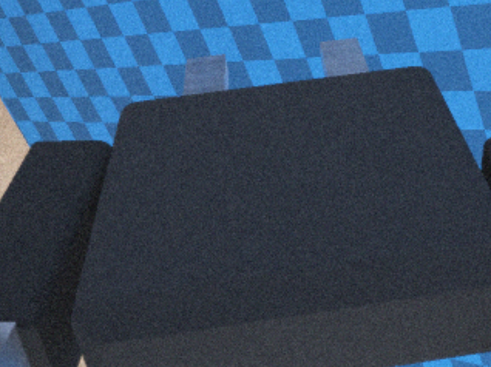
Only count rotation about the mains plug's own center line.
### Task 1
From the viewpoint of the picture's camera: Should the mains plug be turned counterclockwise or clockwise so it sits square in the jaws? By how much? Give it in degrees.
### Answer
clockwise, 3 deg
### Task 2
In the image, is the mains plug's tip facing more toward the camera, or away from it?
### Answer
away
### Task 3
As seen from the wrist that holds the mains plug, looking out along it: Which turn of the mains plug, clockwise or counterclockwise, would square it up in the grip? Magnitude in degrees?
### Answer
clockwise, 3 deg
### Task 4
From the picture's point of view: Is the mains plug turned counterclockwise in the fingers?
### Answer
yes
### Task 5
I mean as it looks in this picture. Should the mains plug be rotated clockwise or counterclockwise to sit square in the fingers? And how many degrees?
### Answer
clockwise, 3 deg
